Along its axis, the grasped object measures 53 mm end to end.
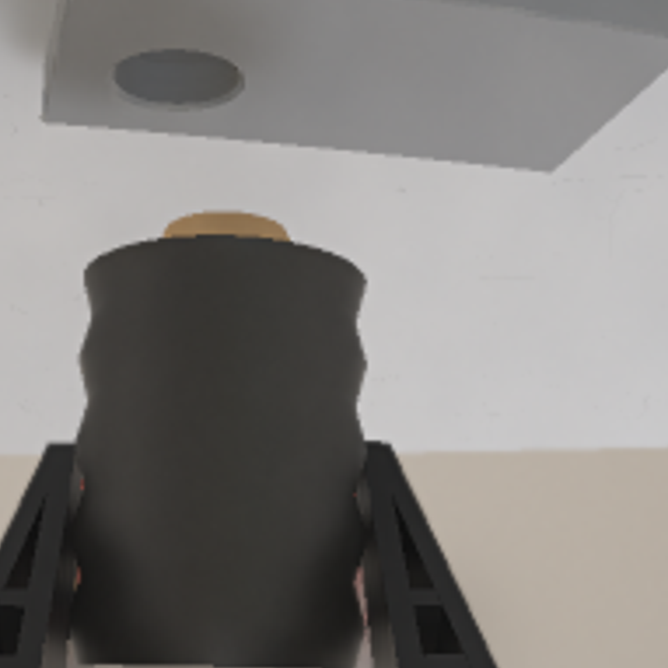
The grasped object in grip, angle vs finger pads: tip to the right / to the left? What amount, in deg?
right, 1 degree

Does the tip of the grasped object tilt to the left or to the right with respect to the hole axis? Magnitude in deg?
right, 1 degree

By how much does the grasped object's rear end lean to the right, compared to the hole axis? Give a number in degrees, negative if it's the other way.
-1

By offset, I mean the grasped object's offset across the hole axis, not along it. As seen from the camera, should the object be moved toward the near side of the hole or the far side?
near

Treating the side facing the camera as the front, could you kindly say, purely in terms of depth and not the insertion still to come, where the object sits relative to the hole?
Behind it
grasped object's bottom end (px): (226, 233)
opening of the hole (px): (176, 81)
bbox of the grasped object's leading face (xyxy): [165, 211, 286, 253]
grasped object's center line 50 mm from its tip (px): (215, 648)
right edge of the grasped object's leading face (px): (286, 235)
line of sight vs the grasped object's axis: 70 degrees
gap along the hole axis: 19 mm
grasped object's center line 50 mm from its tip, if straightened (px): (223, 648)
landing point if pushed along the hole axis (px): (226, 95)
